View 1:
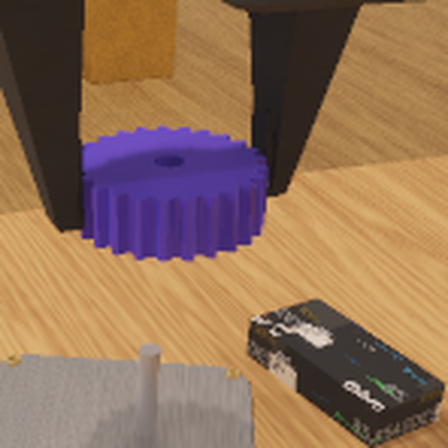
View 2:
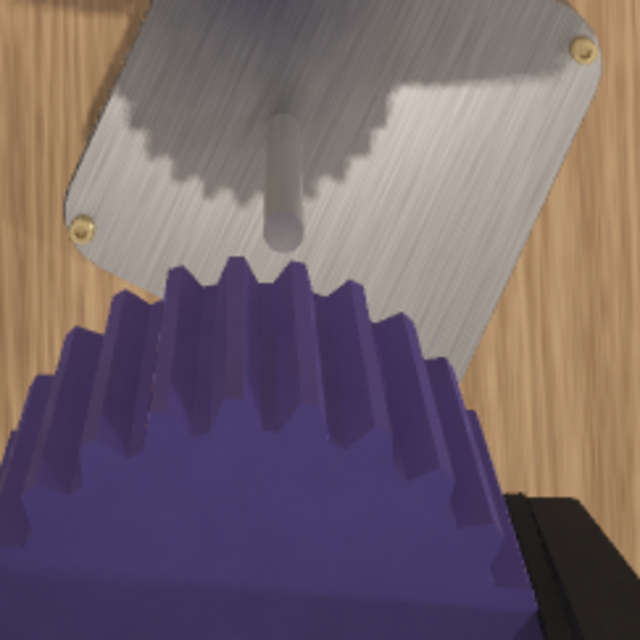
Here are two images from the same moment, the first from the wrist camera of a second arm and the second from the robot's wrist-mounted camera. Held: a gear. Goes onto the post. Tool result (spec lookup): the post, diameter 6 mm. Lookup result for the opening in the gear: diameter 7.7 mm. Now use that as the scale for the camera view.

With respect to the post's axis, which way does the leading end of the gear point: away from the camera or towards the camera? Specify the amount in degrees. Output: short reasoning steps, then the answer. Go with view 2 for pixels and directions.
Leading end at [246, 504]
10 mm back along its center line: [247, 625]
If it were straight, that would be at [241, 624]
The difference has a component of 0.9 px away from the camera
At about 11.93 px/mm, that's 0.9 / 11.93 = 0.1 mm
Its back end leans asin(0.1 / 10) = 1° that way, so its leading end points towards the camera
=> 1 degree towards
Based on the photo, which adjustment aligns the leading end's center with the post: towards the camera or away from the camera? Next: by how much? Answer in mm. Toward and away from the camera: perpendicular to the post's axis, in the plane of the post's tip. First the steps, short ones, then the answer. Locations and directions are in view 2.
View 2: leading end at [246, 504], post at [283, 232]
View 1: leading end at [168, 218], post at [150, 349]
Let g be the gap along the axis, d the offset away from view 2's camera, and s the offset to the right in view 2
s ≈ -3.7 mm
In view 2 it looks 21.8 mm out along the axis: 0.56 g + 0.83 d + 0.02 s = 21.8
In view 1 it looks 32.9 mm out along the axis: 0.86 g + 0.47 d - 0.21 s = 32.9
Solving: g = 36.4 mm, d = 1.8 mm
=> 1.8 mm towards
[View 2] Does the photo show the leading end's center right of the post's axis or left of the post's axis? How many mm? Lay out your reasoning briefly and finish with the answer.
Leading end at [246, 504], post at [283, 232]
Gap along the axis ≈ 36.6 mm
Pushed straight on, it lands at [257, 242]
Its miss has a component of 25.8 px left
Scale that way ≈ 7.02 px/mm
Offset = 25.8 / 7.02 = 3.7 mm
=> 3.7 mm left
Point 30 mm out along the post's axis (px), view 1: [156, 246]
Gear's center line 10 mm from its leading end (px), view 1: [169, 181]
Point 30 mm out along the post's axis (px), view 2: [284, 426]
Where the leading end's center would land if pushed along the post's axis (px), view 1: [160, 343]
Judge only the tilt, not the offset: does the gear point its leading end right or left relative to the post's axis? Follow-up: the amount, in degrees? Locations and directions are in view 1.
2 degrees right
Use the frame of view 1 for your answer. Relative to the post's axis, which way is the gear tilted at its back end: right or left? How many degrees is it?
2 degrees left
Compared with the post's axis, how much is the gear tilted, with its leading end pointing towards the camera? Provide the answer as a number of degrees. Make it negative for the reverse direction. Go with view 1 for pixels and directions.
-1
